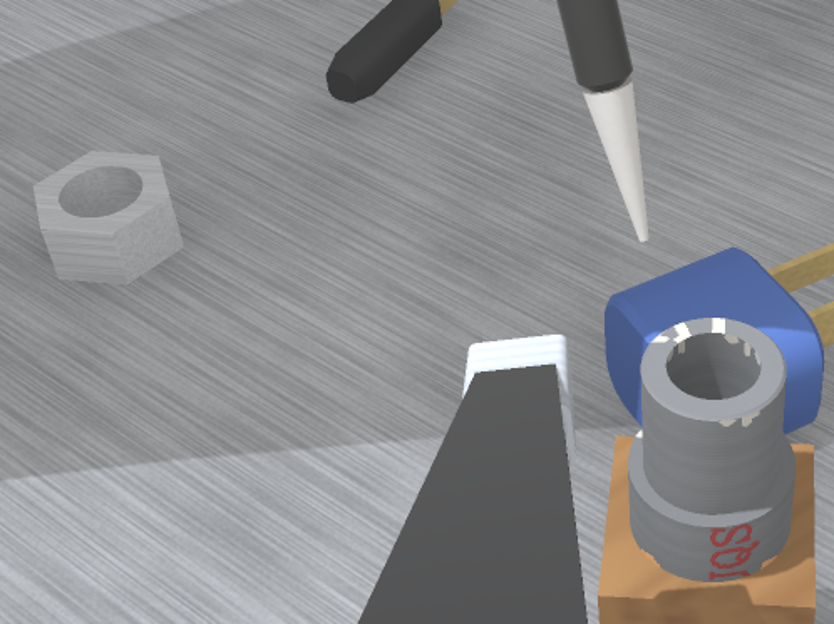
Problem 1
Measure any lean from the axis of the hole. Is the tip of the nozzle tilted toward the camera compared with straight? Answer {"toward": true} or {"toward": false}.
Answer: {"toward": true}
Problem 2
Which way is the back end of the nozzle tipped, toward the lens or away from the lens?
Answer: Away from the lens
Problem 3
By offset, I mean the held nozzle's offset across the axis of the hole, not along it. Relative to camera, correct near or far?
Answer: Far
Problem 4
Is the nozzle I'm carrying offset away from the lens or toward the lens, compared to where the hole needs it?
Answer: It's offset toward the lens.
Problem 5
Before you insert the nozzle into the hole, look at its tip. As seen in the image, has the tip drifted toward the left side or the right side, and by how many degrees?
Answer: The right side, 11.8 degrees
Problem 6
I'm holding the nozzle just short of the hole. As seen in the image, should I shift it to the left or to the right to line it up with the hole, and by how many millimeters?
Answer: To the right, 8 mm
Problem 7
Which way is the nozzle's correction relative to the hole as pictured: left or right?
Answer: Right
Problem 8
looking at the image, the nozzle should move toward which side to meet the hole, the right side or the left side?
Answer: the right side
